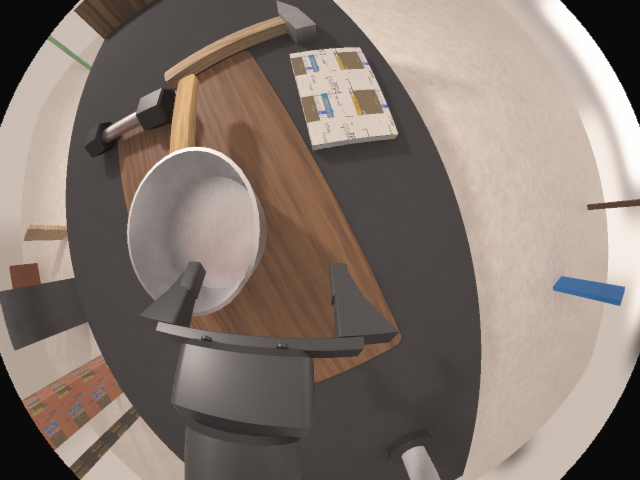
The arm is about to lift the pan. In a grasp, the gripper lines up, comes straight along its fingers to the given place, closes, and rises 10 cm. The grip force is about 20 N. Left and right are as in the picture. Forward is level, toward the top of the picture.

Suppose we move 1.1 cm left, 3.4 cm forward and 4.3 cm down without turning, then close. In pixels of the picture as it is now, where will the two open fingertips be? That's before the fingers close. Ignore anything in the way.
(218, 218) and (311, 216)

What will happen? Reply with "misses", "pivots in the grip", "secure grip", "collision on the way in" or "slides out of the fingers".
pivots in the grip
